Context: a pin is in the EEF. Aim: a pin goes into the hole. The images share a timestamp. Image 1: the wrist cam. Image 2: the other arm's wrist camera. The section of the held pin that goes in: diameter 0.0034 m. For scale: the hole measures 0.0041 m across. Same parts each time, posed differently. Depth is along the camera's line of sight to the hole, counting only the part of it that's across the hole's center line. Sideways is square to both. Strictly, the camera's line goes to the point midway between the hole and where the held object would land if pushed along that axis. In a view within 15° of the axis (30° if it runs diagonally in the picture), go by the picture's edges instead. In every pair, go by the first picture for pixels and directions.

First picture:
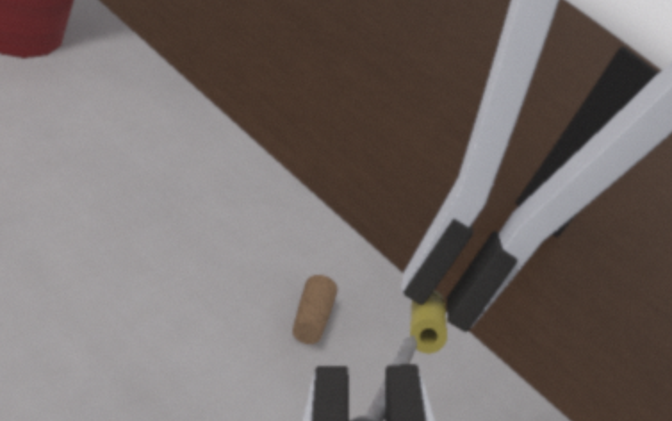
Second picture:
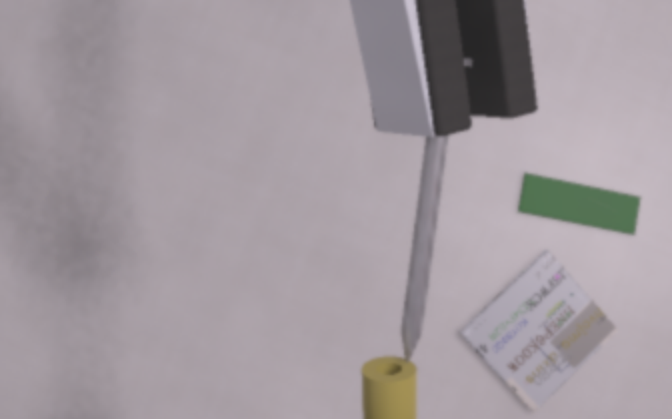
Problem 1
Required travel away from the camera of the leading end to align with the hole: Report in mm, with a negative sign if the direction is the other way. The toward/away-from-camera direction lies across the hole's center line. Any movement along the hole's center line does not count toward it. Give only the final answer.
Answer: +0.1

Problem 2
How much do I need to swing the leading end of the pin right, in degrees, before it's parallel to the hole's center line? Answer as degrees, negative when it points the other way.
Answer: -9

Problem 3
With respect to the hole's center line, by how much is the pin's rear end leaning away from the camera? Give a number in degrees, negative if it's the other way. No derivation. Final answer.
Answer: +1

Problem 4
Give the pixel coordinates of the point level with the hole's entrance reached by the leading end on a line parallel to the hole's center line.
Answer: [413, 335]

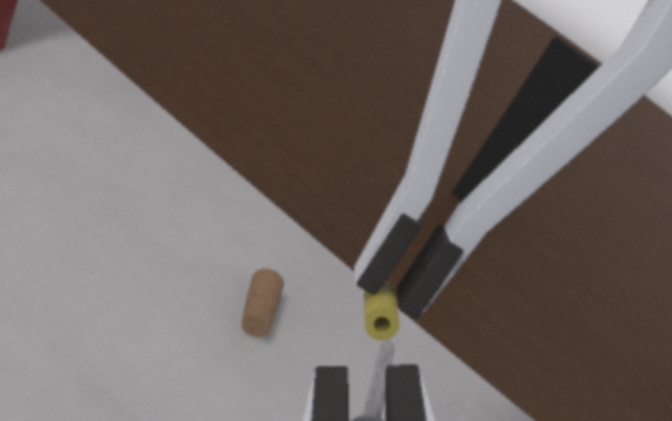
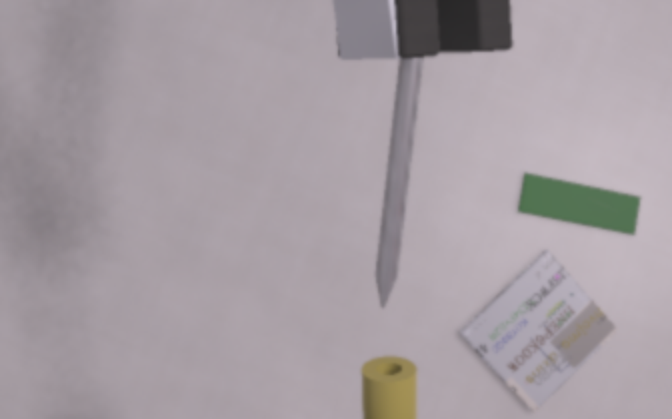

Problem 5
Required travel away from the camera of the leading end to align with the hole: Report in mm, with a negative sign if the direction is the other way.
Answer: 0.0

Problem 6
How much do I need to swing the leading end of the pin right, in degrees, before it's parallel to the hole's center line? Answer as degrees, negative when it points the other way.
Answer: -7

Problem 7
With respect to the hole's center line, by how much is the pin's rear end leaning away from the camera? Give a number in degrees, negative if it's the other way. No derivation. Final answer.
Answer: -3

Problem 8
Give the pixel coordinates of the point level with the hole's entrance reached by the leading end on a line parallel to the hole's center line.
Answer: [386, 323]

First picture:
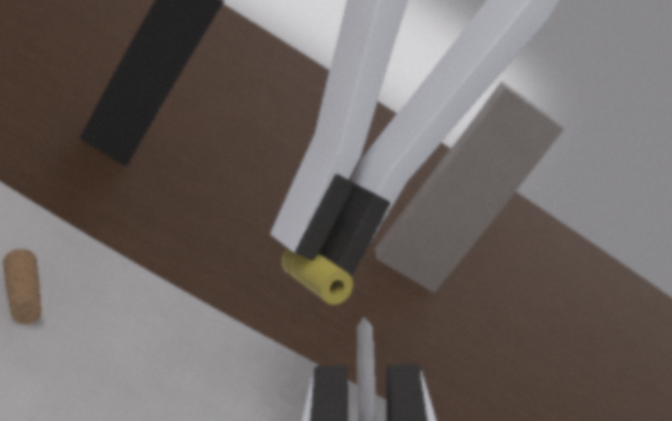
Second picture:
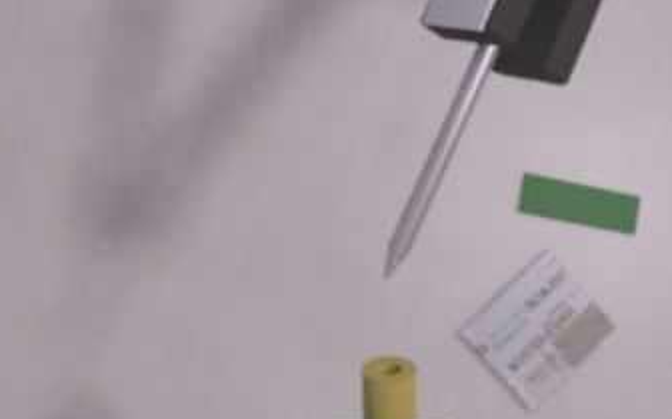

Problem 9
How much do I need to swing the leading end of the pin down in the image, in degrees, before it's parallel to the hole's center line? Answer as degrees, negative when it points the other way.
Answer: +21

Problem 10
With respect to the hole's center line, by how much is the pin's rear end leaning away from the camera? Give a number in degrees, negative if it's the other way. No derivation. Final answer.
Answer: -23

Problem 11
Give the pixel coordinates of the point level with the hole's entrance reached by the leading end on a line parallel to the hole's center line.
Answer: [334, 296]

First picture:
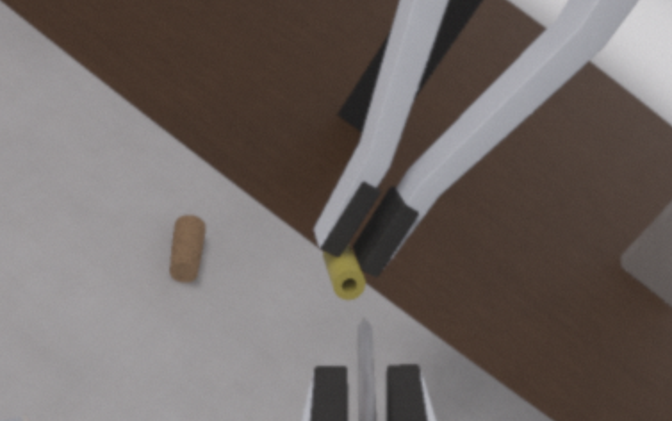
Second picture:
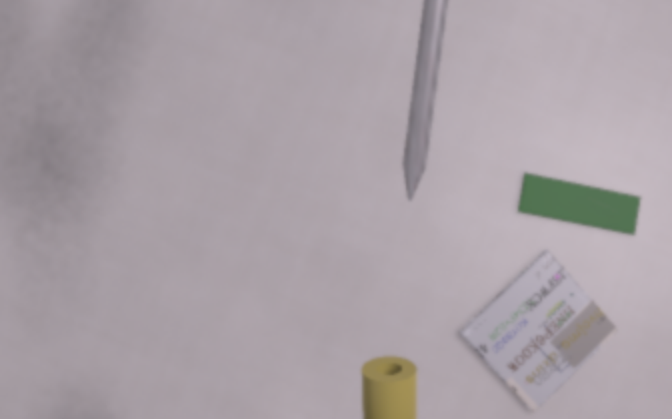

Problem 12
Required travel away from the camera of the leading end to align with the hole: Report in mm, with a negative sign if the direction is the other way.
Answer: +4.4

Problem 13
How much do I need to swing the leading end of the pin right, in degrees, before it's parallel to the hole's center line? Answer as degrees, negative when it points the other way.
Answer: -9

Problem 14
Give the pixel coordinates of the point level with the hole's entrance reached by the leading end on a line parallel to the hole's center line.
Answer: [345, 270]

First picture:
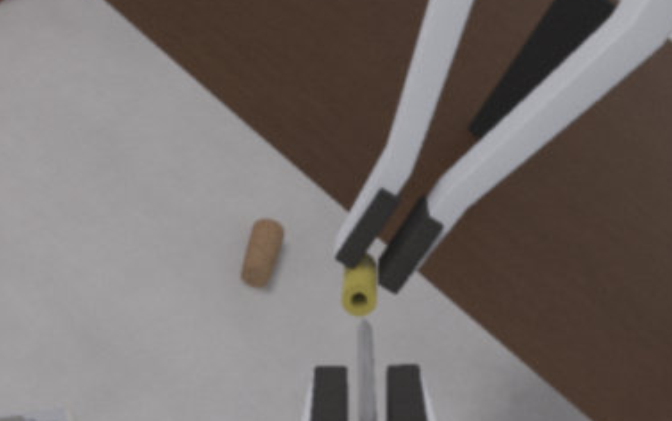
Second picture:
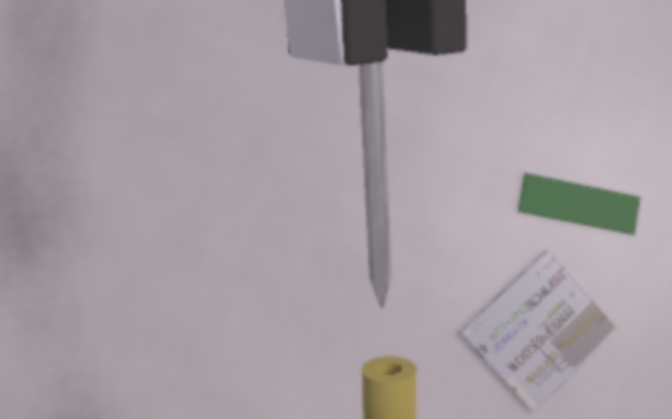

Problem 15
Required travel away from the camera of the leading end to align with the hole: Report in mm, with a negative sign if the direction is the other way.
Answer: +0.4

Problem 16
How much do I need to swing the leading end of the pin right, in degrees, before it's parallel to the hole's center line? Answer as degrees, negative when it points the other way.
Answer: +2

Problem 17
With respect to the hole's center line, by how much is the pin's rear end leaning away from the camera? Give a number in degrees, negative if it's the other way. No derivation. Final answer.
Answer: +1

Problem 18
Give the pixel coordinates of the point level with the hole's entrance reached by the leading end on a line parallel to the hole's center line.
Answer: [364, 299]

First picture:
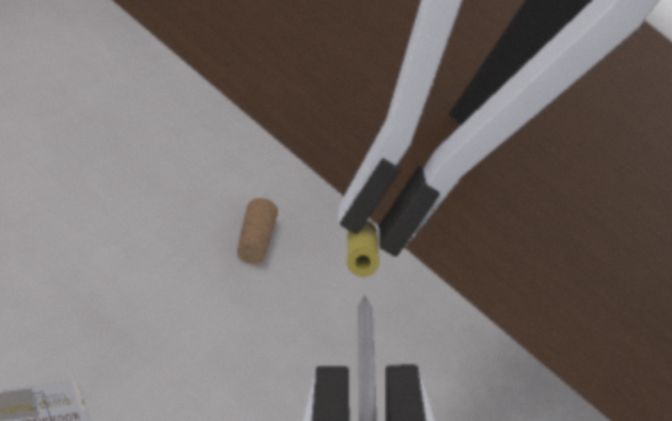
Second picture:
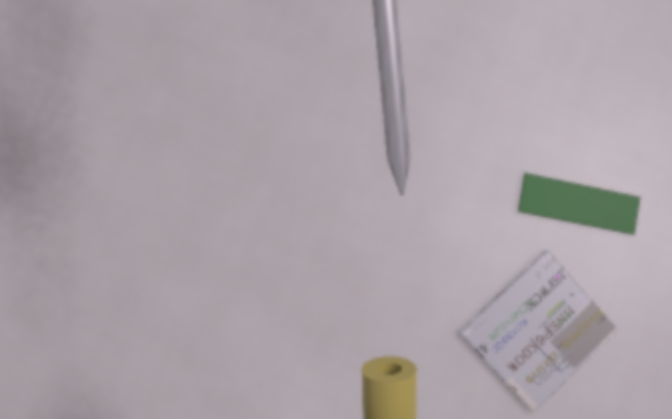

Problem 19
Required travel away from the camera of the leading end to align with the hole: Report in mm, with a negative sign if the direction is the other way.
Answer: +3.7

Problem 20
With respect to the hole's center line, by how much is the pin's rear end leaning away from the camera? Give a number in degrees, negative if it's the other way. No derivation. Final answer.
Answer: +9

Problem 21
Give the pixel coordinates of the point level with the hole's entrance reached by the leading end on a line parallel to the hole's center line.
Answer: [362, 248]
